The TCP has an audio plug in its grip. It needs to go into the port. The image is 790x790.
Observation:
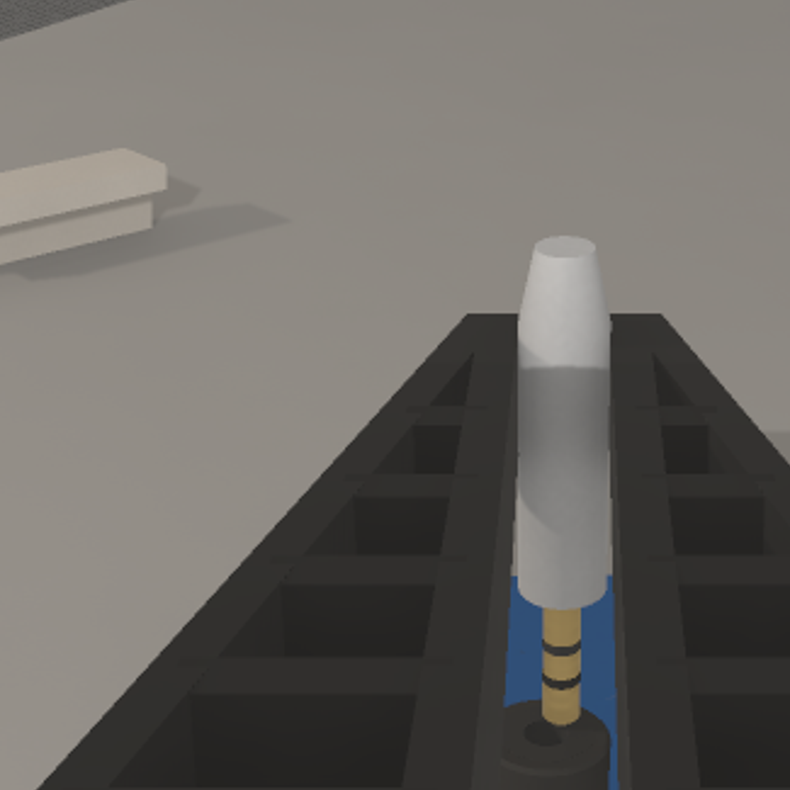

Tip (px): [561, 717]
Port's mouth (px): [545, 733]
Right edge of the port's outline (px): [568, 734]
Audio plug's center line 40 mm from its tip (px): [564, 322]
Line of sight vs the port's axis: 56.7 degrees

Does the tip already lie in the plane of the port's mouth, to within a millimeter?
Yes
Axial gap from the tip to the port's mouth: 0.2 mm
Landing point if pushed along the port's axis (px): [561, 719]
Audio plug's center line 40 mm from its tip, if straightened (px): [578, 317]
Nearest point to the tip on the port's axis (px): [545, 731]

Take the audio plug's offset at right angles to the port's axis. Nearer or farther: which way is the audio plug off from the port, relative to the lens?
Farther

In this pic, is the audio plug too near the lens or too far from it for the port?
Too far

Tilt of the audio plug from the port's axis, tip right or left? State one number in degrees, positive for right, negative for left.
1.8

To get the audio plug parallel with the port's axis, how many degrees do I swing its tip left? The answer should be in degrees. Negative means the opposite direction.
1.8

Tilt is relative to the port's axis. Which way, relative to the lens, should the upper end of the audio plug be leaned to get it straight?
Away from the lens

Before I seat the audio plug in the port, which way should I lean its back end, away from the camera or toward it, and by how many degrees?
Away from the camera, by 1.7 degrees.
